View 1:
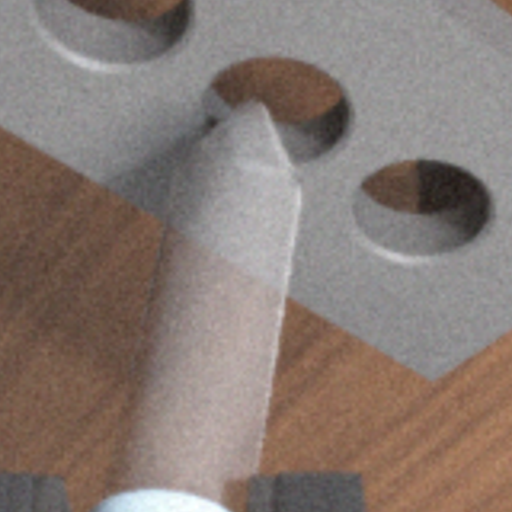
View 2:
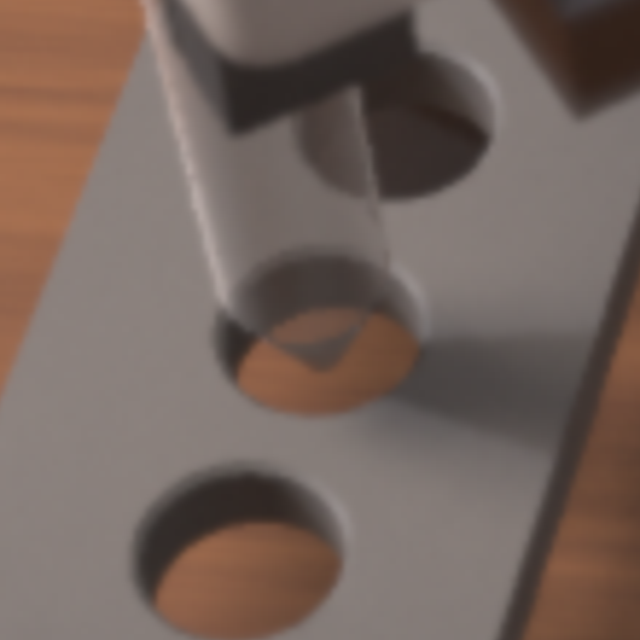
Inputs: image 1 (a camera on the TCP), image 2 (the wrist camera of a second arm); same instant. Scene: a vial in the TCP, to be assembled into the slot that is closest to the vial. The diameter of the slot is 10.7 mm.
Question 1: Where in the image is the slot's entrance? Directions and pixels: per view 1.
(275, 117)
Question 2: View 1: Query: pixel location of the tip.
(252, 111)
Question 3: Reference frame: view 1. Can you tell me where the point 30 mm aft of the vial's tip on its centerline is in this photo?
(191, 431)
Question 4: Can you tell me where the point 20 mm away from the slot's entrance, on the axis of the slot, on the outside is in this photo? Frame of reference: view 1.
(263, 326)
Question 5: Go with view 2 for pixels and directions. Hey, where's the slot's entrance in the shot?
(321, 329)
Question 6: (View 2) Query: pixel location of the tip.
(321, 354)
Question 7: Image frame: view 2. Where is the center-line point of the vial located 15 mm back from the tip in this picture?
(285, 191)
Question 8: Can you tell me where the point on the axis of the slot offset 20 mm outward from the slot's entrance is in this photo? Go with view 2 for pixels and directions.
(268, 80)
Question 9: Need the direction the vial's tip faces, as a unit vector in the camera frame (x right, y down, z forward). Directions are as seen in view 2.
[0.01, 0.41, 0.91]
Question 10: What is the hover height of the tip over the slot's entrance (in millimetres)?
0.2 mm
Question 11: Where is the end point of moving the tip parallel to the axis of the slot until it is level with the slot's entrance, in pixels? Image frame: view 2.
(322, 357)
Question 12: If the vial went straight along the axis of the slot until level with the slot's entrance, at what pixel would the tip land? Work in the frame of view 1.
(252, 109)
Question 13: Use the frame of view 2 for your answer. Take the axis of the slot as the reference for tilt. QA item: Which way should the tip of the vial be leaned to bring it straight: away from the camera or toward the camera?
The tip should be leaned 5° toward the camera.
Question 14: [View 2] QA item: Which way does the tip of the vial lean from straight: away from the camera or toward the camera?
The tip leans 5° away from the camera.
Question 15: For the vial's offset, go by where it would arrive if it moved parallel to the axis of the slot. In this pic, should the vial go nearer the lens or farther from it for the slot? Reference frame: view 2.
Farther
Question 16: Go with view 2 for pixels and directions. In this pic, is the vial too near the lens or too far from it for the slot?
Too near
